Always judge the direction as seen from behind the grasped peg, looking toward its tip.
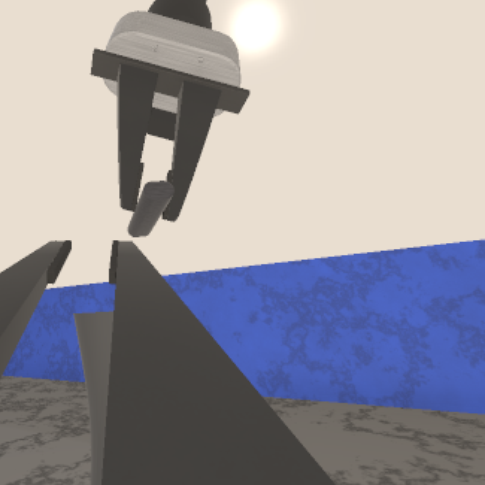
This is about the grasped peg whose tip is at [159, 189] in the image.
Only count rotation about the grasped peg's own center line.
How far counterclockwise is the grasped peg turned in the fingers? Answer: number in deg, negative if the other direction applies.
-19
